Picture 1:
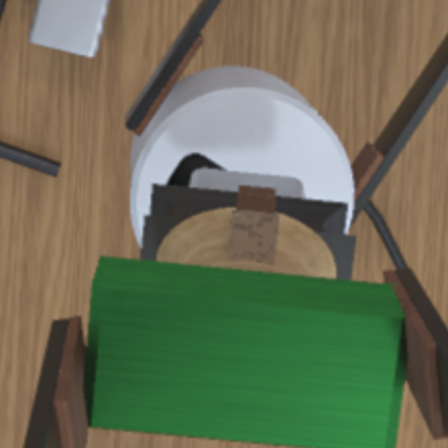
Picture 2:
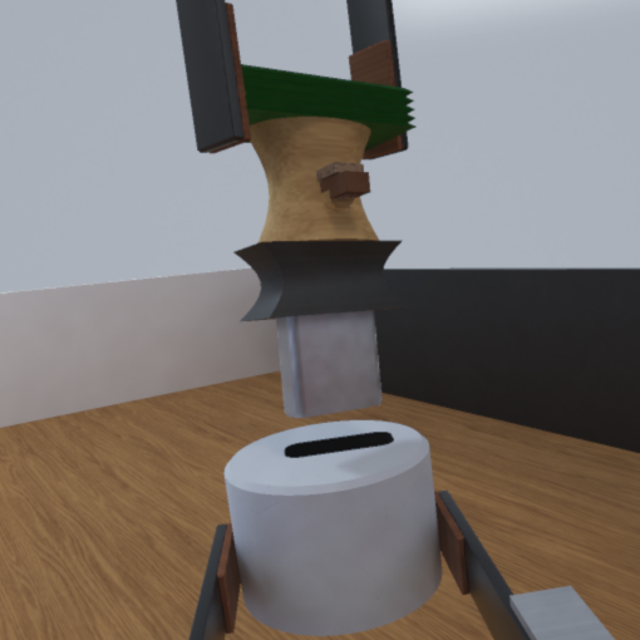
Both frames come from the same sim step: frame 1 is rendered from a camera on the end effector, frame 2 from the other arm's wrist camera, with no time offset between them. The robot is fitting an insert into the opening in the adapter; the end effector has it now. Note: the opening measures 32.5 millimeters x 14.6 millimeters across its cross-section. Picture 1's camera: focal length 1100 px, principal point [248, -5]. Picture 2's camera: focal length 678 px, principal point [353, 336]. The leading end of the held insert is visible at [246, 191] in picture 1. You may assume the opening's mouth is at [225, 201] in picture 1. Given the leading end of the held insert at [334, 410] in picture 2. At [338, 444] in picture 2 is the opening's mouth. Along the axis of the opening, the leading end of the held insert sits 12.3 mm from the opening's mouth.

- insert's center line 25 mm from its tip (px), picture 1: [246, 229]
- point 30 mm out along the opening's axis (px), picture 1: [236, 235]
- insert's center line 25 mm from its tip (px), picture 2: [326, 322]
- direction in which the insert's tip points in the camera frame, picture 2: [0.09, 1.00, 0.01]
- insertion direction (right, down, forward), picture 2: [0.12, 0.98, 0.15]
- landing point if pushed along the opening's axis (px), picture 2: [339, 451]
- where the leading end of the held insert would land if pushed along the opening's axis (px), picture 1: [241, 179]
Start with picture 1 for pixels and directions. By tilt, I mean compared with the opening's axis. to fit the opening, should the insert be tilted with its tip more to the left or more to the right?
left
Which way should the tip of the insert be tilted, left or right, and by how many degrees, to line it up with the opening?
Left, 7.6 degrees
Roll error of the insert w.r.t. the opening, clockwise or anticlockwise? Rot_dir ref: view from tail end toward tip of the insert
anticlockwise
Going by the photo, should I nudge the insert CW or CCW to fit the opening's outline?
Nudge it 28.2° CW.
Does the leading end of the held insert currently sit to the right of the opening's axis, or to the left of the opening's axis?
right
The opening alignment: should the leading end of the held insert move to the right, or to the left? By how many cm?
0.6 cm left
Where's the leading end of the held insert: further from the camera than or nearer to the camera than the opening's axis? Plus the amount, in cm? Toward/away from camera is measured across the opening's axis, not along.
0.4 cm nearer
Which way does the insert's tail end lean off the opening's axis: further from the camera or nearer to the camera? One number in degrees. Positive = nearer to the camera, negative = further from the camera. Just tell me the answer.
-2.7
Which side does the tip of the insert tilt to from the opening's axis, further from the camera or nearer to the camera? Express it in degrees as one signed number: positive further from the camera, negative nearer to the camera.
-2.7
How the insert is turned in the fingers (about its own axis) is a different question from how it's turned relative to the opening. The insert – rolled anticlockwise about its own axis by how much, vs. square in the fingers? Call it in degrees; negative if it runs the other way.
-12.6
